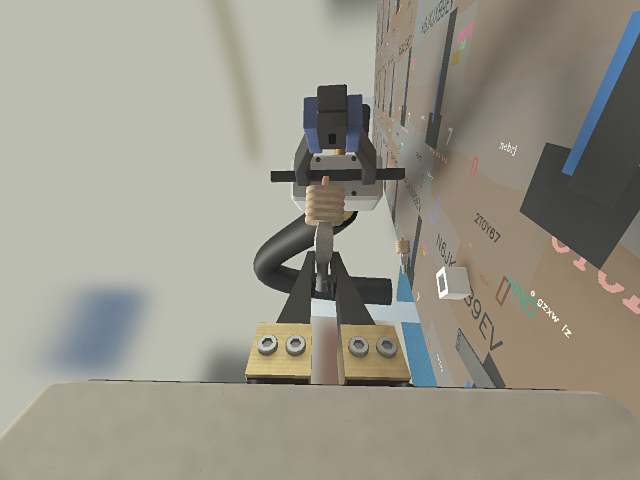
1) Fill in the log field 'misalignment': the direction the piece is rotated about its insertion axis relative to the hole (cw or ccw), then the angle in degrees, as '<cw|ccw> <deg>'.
cw 10
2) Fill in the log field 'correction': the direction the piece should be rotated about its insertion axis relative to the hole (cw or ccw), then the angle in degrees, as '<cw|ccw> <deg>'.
ccw 10
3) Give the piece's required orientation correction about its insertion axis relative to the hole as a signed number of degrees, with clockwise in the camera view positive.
-10°
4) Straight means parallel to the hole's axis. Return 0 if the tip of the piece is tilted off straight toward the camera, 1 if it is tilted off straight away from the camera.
0
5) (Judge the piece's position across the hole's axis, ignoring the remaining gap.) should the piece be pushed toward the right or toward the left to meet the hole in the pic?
toward the right
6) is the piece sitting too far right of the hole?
no
